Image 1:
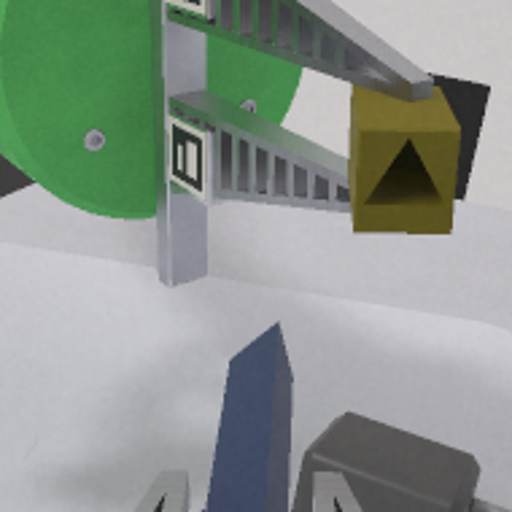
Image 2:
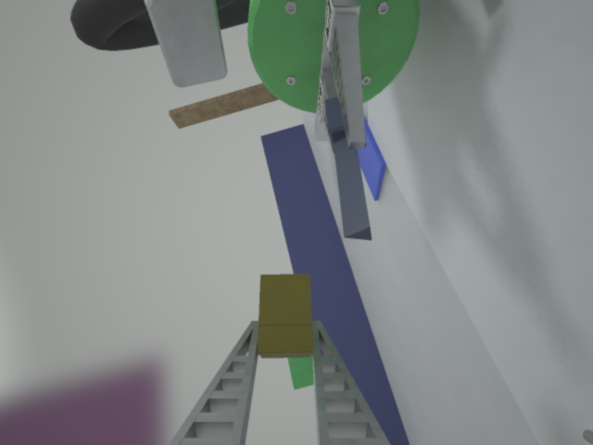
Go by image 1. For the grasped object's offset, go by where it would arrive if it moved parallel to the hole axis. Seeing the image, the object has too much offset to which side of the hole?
The left
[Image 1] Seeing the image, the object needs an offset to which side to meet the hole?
The right
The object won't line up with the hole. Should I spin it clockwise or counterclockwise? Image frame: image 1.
Spin it 17° counterclockwise.
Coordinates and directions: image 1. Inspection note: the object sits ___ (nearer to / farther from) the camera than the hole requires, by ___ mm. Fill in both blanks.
Farther from, 22 mm
